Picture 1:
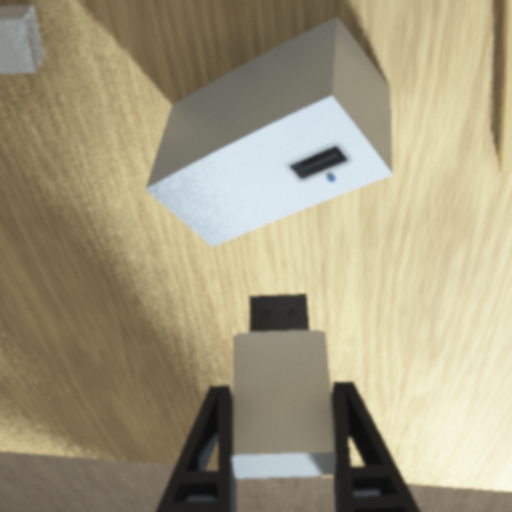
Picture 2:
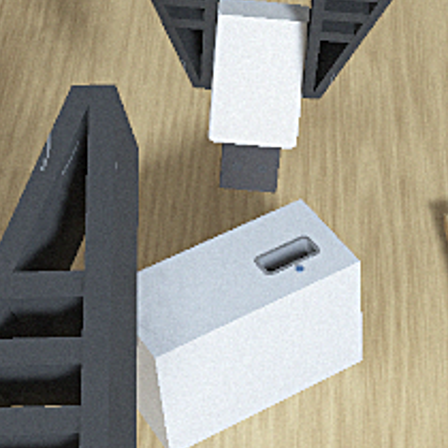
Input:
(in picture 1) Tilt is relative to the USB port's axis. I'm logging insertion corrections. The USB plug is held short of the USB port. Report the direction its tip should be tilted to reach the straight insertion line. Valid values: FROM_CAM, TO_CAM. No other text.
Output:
TO_CAM
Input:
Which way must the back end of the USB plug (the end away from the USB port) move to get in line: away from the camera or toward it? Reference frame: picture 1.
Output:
Away from the camera
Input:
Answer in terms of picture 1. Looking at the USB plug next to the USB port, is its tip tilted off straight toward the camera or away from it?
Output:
Its tip is tilted off away from the camera.
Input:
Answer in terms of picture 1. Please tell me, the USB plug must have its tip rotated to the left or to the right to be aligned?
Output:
To the right.
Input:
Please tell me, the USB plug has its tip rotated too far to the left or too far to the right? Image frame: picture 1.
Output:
Too far to the left.
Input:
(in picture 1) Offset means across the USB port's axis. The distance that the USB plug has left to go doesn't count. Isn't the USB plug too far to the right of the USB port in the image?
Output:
No
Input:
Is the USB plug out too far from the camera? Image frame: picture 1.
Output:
Yes
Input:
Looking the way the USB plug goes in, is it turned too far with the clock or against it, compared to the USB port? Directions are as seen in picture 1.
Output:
With it
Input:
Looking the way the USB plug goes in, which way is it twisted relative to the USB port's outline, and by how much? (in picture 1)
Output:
Clockwise, 33°
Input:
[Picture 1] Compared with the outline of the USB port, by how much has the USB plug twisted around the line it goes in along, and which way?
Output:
Clockwise, 33°.
